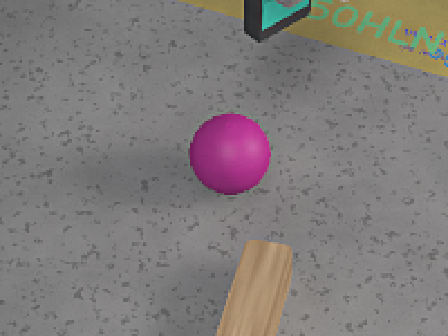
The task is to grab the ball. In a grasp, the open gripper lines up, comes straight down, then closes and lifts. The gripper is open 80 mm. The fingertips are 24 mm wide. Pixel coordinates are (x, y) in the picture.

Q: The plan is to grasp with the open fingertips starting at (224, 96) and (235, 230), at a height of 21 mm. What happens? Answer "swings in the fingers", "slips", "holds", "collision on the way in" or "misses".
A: holds
